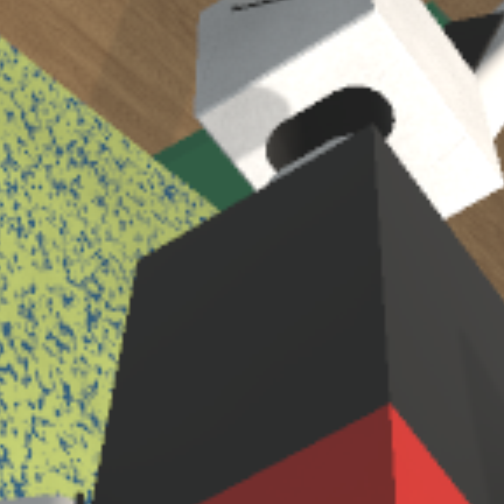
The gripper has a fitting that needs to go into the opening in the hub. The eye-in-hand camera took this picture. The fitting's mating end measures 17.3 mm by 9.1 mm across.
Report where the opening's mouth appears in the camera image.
(329, 134)

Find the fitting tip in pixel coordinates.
(324, 179)

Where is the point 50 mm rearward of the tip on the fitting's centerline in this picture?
(325, 431)

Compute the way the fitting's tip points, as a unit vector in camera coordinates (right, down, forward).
[0.03, -0.38, 0.92]

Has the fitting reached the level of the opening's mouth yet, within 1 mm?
no

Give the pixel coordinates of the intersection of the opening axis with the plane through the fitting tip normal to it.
(335, 194)

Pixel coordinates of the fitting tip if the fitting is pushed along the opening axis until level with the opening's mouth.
(319, 120)

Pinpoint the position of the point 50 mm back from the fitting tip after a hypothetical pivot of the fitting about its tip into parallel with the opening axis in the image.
(348, 451)

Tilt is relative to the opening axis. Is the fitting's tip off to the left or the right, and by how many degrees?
The right, 2°

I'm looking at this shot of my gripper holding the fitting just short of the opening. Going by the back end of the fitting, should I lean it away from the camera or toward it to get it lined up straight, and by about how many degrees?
Away from the camera, 3°

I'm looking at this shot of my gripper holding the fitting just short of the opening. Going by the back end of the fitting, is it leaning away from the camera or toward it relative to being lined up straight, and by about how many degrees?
Toward the camera, 3°

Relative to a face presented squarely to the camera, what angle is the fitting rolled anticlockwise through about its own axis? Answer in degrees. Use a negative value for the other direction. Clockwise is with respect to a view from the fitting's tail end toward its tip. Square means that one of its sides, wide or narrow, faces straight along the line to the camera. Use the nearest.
+33

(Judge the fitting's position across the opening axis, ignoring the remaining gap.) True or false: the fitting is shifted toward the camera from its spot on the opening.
True

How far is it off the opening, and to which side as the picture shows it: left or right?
1.2 mm to the left

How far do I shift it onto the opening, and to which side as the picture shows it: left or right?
1.2 mm to the right

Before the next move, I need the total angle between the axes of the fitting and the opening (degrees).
4°
